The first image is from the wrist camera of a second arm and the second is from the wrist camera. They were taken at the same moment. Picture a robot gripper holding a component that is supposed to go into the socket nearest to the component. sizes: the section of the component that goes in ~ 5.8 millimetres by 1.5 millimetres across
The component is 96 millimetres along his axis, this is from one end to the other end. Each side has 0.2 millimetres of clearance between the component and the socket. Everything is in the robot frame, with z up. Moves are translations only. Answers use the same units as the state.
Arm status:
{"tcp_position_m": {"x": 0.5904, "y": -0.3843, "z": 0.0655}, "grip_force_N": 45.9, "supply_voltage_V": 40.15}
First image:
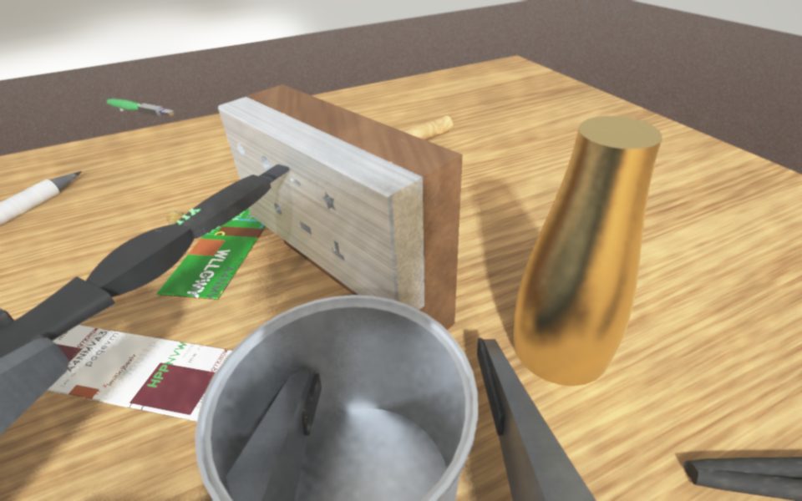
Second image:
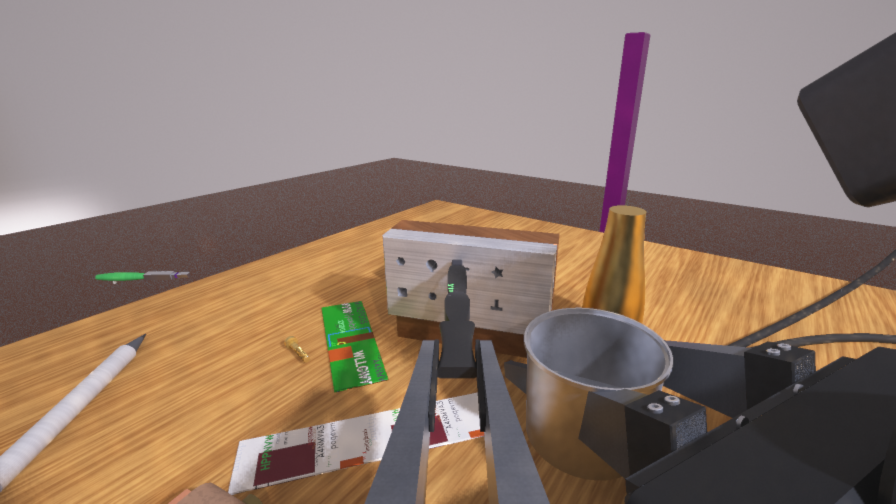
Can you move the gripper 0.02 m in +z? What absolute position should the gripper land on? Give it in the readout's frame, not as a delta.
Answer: {"x": 0.5904, "y": -0.3843, "z": 0.0855}
